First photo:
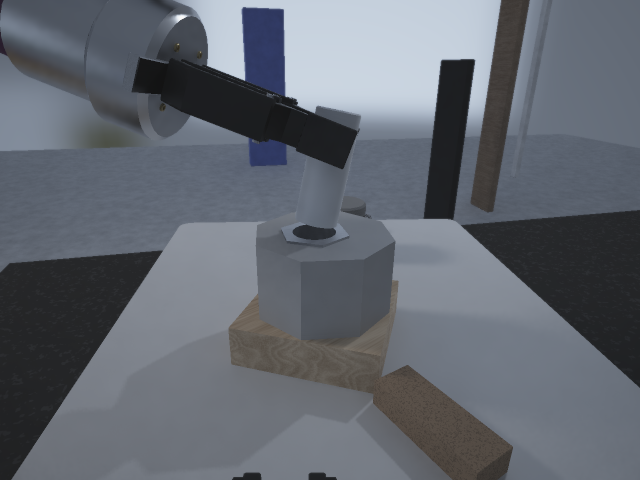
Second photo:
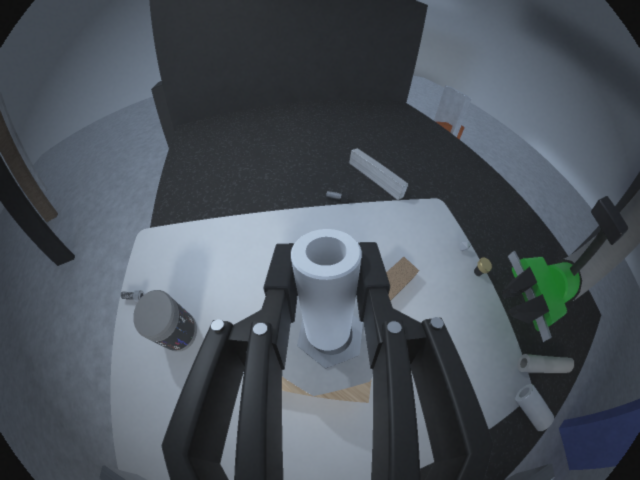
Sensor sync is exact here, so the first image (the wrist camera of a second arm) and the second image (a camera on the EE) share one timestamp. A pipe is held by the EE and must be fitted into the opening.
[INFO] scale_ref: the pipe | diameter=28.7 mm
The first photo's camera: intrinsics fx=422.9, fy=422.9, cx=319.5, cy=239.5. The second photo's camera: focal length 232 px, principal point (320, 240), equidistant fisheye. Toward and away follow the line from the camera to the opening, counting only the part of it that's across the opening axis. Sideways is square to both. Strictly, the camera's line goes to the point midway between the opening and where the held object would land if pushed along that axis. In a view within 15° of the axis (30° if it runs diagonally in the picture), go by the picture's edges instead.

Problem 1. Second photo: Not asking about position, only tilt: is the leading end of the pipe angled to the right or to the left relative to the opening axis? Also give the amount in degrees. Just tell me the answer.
9° right

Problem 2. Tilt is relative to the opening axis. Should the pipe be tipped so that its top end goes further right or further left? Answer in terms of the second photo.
right

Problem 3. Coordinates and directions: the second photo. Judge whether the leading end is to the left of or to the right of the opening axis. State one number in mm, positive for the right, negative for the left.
-2.8

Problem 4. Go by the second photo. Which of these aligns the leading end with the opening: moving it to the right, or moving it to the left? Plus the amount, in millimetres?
2.8 mm right

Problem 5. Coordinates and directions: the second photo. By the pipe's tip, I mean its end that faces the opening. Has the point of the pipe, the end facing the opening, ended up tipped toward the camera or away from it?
Toward the camera

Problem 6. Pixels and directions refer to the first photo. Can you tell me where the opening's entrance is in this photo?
(314, 231)

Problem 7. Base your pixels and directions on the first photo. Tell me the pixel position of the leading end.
(316, 221)

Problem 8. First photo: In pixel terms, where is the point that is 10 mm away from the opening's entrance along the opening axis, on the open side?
(314, 217)

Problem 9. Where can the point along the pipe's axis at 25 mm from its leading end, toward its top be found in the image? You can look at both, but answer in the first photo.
(323, 185)

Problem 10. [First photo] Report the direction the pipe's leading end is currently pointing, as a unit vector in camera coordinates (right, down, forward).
[-0.20, 0.93, 0.30]

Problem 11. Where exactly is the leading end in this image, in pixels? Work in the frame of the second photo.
(327, 330)

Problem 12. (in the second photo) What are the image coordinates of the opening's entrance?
(331, 333)

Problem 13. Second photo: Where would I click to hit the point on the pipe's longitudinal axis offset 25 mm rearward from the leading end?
(327, 311)

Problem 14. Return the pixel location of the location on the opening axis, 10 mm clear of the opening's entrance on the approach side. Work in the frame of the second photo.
(332, 330)

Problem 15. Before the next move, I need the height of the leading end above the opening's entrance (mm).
6.6

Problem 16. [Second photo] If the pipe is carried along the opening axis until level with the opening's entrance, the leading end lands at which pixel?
(327, 332)

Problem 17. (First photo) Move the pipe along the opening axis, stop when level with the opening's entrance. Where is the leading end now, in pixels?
(316, 230)
